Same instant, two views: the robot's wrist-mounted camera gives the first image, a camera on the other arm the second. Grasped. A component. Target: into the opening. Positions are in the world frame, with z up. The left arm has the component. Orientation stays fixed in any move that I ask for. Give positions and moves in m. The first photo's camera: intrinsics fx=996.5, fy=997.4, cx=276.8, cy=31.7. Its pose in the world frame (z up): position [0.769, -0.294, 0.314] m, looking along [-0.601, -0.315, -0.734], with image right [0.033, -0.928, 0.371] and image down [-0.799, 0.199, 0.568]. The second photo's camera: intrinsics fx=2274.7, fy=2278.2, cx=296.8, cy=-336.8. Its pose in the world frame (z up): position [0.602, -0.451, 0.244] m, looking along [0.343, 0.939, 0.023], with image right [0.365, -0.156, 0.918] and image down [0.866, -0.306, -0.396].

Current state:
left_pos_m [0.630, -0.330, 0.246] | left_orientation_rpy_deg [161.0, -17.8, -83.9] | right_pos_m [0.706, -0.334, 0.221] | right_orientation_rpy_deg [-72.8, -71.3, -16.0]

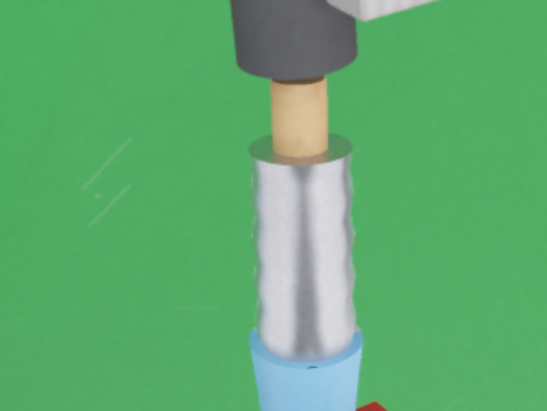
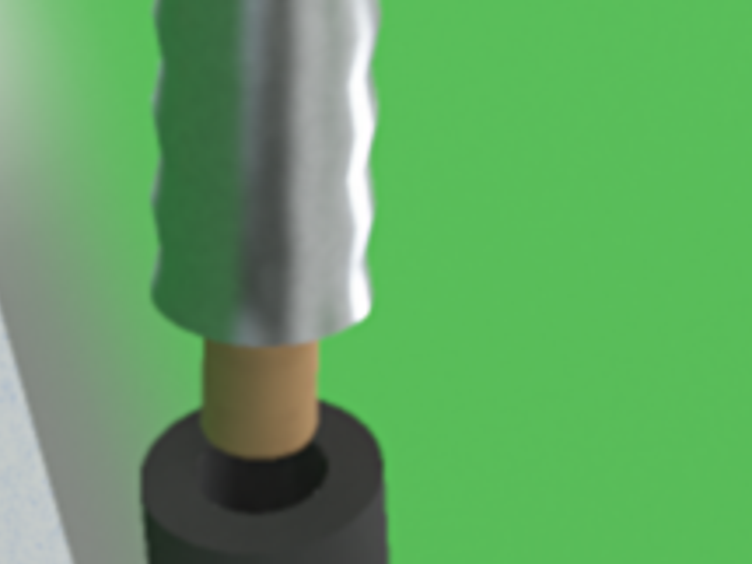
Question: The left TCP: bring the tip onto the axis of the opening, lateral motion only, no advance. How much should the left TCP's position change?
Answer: [0.000, 0.000, 0.000]
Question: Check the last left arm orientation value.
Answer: [161.0, -17.8, -83.9]
